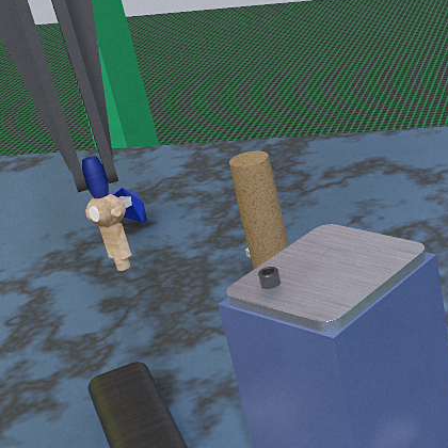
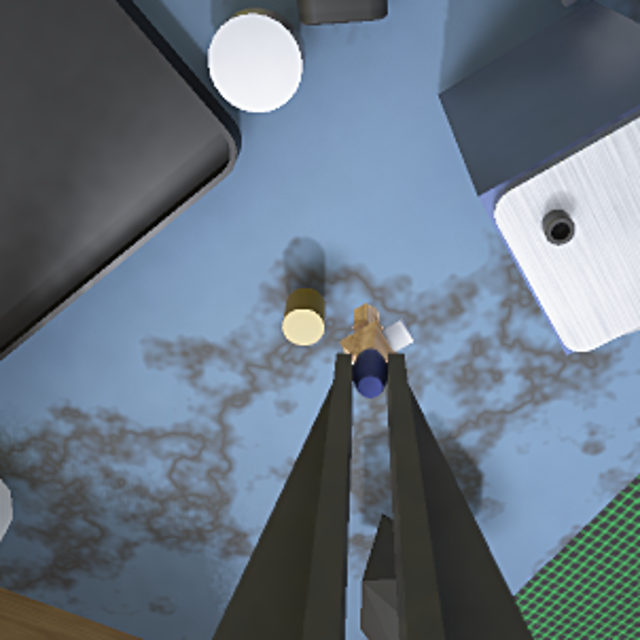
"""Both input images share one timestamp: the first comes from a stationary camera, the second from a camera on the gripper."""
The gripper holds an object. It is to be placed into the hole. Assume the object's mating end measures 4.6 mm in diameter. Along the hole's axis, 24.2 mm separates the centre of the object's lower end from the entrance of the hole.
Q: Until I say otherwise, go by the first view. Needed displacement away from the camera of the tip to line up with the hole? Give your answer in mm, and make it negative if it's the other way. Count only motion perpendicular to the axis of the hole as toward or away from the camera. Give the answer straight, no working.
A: 16.0
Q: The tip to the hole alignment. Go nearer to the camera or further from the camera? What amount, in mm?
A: Further, 16.0 mm
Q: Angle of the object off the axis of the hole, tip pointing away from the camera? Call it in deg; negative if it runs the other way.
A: -7.8
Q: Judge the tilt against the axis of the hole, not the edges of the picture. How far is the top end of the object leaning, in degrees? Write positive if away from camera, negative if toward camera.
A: +7.8°
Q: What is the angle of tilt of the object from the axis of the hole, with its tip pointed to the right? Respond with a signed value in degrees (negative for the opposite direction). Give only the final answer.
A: 1.6
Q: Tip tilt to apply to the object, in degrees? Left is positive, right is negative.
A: +1.6°
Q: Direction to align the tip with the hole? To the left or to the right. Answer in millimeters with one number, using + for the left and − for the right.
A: -49.5
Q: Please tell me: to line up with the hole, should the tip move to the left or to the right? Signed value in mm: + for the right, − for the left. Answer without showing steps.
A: 49.5
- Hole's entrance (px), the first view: (267,271)
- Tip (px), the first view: (124,268)
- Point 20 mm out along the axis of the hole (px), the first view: (257,225)
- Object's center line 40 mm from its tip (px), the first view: (90,161)
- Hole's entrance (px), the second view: (560,231)
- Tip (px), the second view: (369,314)
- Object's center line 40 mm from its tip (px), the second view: (370,385)
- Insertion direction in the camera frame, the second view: [-0.02, -0.53, 0.85]
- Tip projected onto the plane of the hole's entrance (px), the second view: (367,271)
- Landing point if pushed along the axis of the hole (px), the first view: (141,326)
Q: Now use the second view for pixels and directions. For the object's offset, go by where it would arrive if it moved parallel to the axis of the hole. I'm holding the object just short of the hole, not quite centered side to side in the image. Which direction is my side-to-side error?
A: Leftward.
